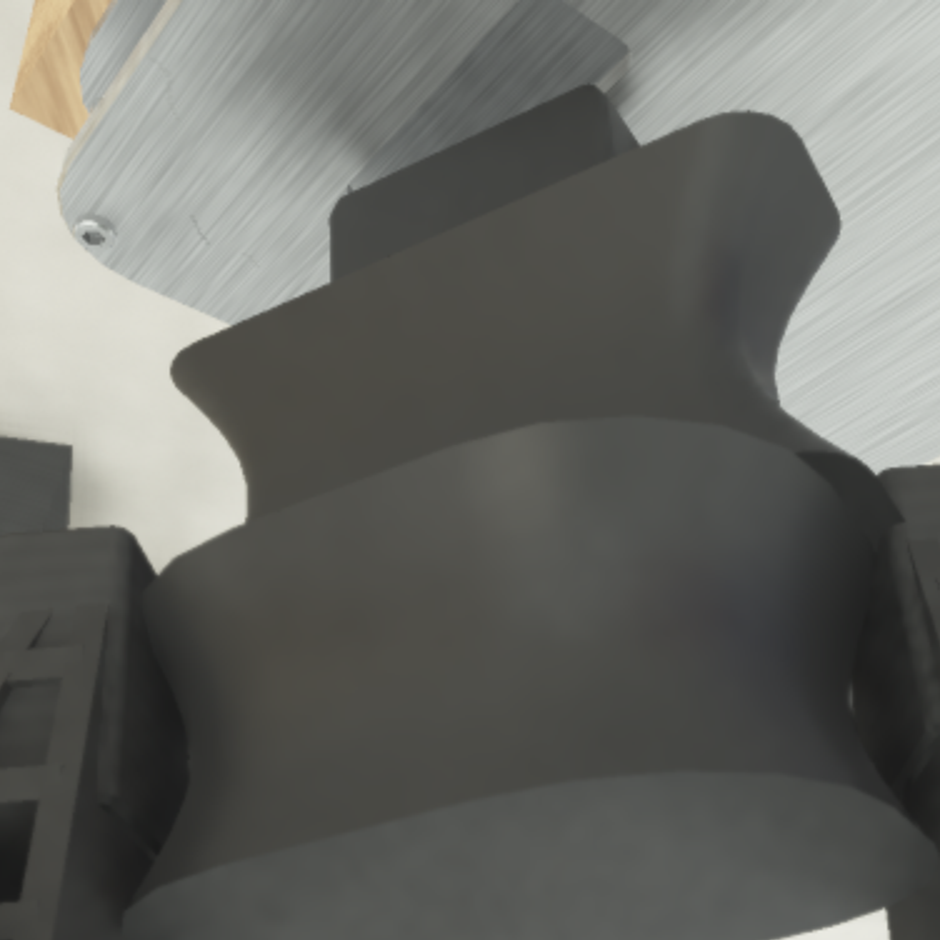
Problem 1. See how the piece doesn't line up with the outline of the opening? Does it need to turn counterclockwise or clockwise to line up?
counterclockwise
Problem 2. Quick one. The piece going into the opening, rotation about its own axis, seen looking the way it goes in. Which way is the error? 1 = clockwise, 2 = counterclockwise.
1
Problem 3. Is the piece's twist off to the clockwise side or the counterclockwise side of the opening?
clockwise
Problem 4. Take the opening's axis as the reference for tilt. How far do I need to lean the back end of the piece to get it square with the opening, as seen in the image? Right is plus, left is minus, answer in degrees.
-4°
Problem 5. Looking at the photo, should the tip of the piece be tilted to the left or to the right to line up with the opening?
To the right.
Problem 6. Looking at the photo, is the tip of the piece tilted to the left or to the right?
To the left.
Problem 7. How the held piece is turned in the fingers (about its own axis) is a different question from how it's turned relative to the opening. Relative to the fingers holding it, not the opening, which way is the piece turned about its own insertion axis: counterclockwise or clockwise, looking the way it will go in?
Counterclockwise
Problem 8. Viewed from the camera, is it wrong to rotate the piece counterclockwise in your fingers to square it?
Yes
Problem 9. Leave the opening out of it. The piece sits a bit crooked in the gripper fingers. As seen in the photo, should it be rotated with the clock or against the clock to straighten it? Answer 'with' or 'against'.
with
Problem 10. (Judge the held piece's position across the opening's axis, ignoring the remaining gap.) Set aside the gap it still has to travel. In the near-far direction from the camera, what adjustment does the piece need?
Move it nearer the camera.
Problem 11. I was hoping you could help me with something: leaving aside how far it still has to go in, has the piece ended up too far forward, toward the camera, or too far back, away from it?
back
